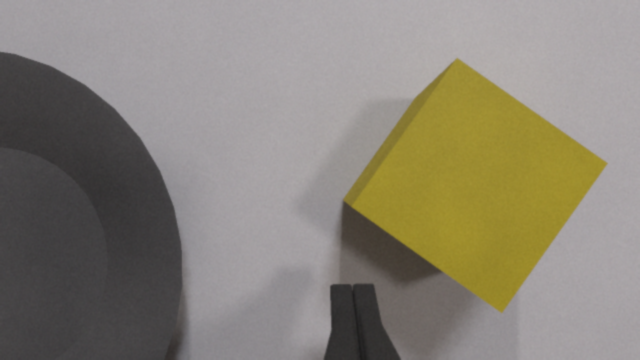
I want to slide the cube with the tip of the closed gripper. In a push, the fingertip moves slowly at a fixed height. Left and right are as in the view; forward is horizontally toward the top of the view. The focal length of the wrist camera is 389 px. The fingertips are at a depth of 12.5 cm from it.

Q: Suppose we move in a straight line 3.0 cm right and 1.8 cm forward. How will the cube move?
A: It slides, and turns counterclockwise by about 10° (seen from above).

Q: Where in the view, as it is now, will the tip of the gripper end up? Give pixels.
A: (446, 237)

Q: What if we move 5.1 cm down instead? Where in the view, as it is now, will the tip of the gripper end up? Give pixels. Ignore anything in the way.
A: (343, 262)
